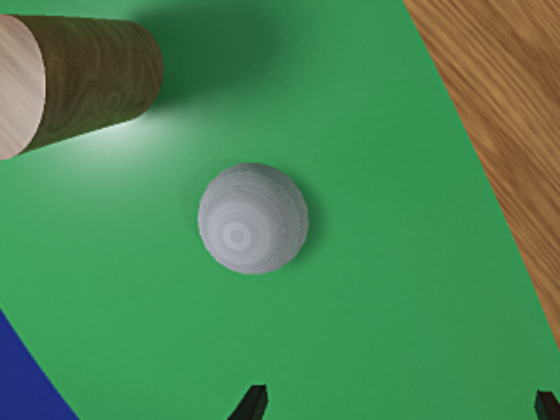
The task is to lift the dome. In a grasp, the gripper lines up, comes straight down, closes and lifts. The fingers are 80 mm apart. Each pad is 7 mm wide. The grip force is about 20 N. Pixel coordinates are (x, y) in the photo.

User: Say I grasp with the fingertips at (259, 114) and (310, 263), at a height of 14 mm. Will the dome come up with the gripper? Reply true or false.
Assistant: false
